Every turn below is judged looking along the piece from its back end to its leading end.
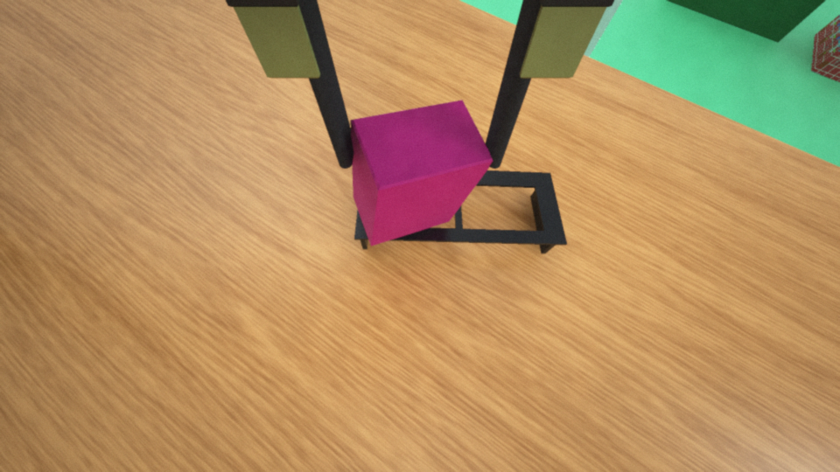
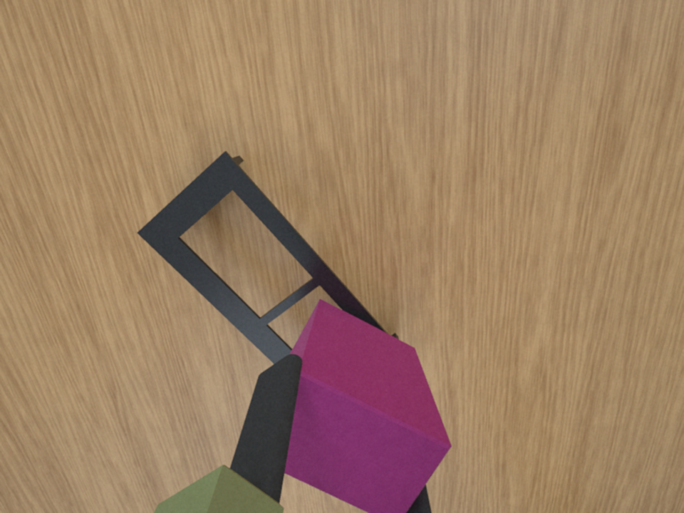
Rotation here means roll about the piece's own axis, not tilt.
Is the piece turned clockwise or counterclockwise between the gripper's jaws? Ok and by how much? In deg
22.2° counterclockwise
